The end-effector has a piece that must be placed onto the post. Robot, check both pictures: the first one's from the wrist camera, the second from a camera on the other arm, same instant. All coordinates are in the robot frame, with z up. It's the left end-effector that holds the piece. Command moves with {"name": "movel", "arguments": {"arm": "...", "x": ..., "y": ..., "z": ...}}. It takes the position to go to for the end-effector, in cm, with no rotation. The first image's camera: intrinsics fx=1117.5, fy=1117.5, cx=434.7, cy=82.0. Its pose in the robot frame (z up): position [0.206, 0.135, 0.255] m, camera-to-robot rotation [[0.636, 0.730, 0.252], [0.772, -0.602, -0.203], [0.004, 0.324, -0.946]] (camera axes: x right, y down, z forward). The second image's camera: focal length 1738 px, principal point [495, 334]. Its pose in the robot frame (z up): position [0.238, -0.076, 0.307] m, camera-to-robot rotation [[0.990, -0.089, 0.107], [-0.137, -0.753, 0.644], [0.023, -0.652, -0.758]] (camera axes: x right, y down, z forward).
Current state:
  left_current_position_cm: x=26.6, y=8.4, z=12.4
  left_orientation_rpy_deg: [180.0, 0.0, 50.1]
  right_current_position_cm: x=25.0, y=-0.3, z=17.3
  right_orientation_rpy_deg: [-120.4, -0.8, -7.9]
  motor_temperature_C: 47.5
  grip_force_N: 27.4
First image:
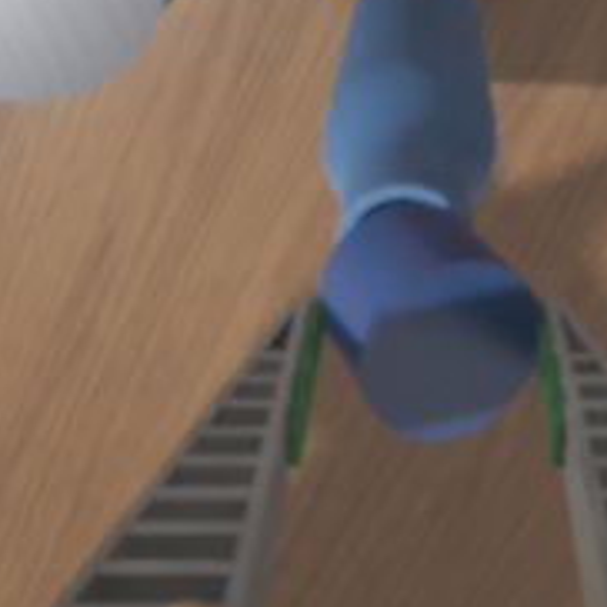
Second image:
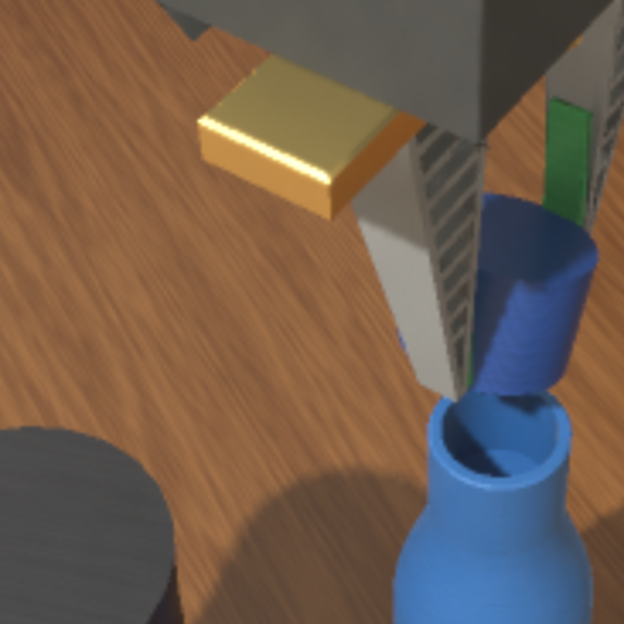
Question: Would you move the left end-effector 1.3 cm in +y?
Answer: {"name": "movel", "arguments": {"arm": "left", "x": 26.6, "y": 9.7, "z": 12.4}}
